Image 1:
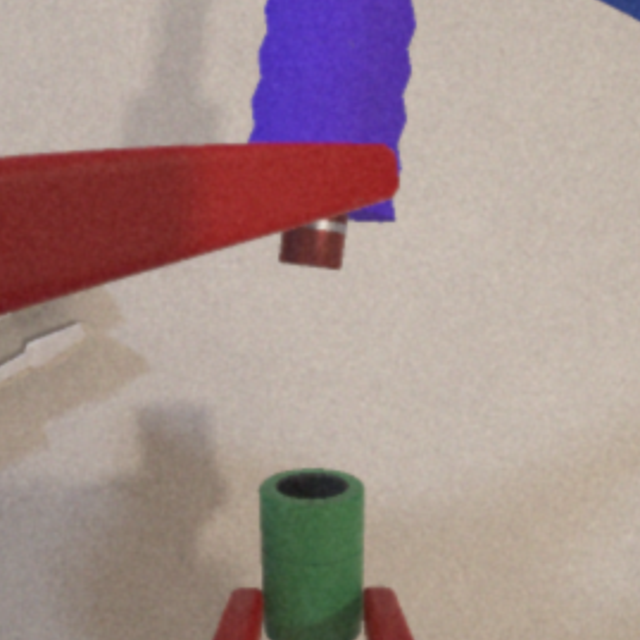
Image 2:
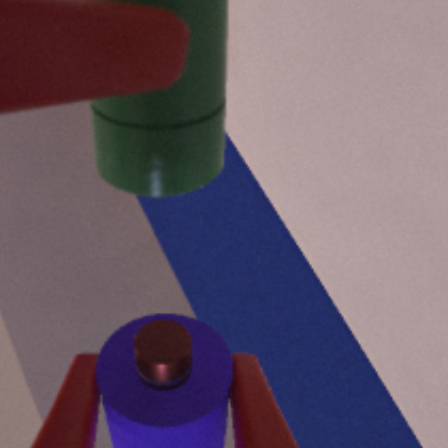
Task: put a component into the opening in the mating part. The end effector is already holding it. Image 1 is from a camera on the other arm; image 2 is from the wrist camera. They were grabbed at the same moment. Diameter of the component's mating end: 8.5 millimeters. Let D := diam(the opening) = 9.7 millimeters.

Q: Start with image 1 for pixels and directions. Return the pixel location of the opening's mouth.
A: [311, 485]
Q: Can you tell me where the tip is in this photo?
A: [309, 266]
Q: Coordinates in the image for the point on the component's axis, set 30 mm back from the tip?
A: [336, 48]
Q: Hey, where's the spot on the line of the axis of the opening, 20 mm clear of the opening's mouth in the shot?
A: [310, 344]
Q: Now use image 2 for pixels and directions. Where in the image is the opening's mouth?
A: [159, 162]
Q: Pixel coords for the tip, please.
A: [162, 341]
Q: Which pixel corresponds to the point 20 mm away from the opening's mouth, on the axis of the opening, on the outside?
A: [162, 288]
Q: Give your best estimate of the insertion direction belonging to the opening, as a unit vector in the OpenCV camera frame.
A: [-0.02, -0.90, -0.43]
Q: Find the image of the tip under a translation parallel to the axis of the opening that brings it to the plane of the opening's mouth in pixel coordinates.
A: [158, 163]
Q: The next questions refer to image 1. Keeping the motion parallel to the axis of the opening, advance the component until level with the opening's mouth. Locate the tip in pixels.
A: [311, 485]
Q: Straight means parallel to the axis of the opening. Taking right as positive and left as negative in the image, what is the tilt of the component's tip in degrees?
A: -8°
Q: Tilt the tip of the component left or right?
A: Right
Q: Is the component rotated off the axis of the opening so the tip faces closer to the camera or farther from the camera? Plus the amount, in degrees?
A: Closer, 4°
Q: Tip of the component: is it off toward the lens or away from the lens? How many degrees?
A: Toward the lens, 4°
